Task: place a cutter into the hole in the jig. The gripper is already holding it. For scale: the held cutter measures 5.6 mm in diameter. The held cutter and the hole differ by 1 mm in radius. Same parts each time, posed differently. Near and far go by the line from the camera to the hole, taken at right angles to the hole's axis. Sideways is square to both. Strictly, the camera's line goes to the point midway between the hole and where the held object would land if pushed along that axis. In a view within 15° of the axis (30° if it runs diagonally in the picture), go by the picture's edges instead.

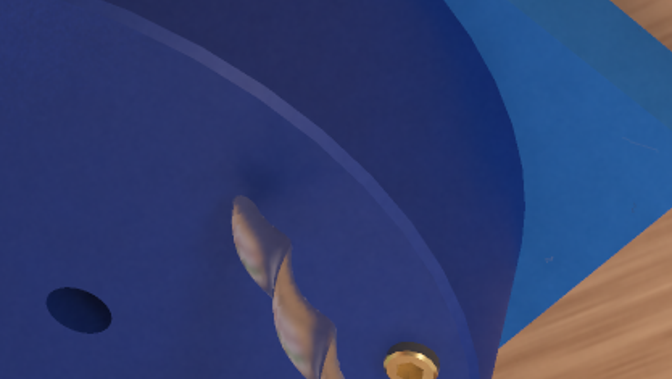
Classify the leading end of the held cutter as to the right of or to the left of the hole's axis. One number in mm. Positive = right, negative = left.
11.5

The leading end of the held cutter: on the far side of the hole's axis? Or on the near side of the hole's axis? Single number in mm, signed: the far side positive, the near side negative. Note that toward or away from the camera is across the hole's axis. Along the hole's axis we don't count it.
-29.5
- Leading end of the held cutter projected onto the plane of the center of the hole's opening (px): [254, 197]
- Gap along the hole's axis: 2.8 mm

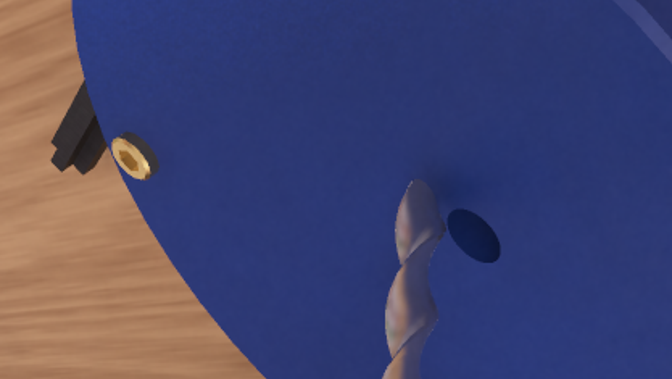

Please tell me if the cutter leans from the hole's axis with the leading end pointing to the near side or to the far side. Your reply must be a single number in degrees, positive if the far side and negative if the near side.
24

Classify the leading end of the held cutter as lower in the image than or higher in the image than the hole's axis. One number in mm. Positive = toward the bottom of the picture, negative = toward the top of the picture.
-7.0
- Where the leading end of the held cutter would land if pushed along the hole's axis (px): [431, 190]
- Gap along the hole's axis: 1.4 mm

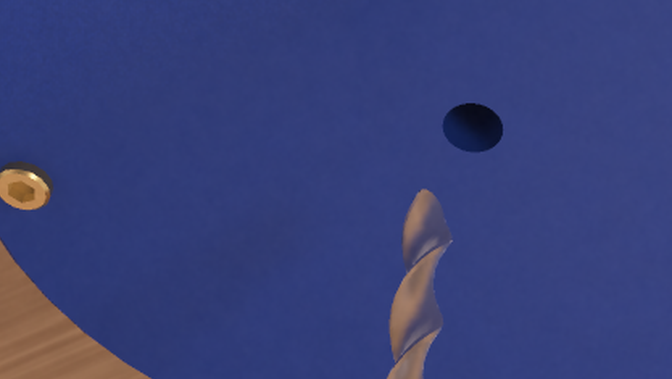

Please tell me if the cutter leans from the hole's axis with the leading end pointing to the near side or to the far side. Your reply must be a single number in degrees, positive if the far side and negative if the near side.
1

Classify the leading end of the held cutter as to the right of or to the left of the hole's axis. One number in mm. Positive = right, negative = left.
-4.0

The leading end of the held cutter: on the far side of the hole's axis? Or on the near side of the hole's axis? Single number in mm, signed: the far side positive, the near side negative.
-3.3
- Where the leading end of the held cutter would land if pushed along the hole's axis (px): [443, 102]
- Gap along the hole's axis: 20.9 mm
